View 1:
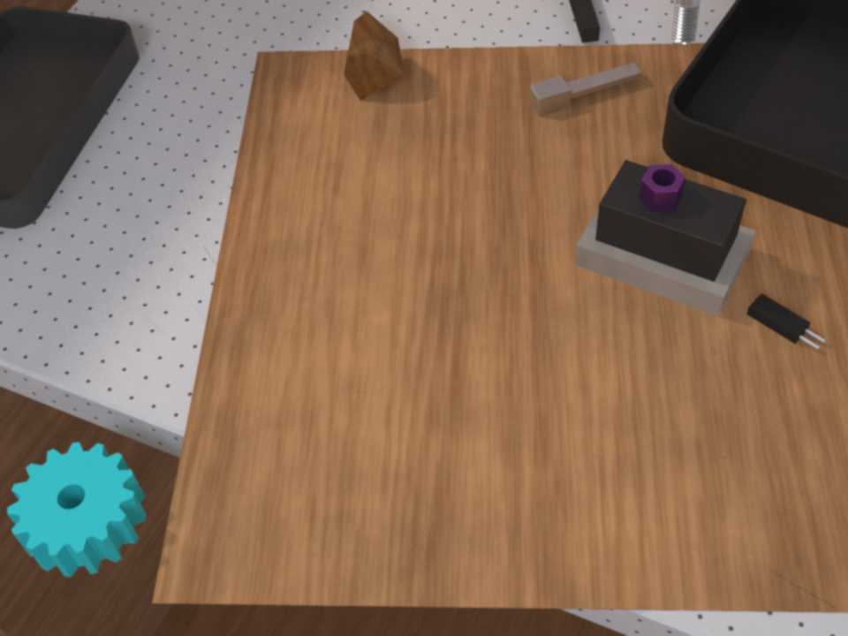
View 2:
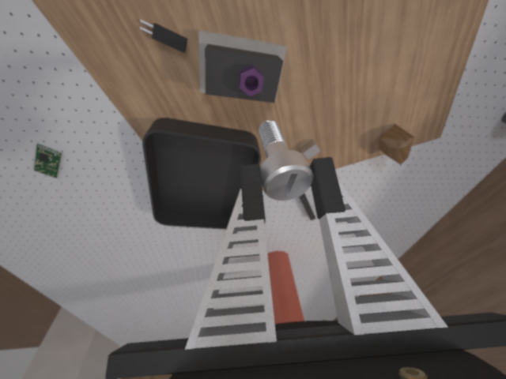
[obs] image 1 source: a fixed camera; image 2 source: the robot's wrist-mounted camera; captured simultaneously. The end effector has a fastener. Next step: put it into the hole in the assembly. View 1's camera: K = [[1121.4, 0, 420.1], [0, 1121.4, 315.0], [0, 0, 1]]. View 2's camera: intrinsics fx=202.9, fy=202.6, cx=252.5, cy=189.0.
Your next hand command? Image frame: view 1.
Tilt the fastener's back end 3° right and 7° toward the camera, pivoting on its tip. Move the fastener 1.2 mm right. Then guide it straight in.
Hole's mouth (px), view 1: [663, 177]
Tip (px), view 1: [683, 38]
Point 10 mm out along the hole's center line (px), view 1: [666, 162]
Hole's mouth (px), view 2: [251, 83]
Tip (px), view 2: [268, 129]
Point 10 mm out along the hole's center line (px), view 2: [252, 86]
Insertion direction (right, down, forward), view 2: [-0.09, -0.66, 0.74]
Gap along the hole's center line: 81.8 mm
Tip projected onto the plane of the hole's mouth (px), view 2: [253, 83]
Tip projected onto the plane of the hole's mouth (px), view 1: [661, 177]
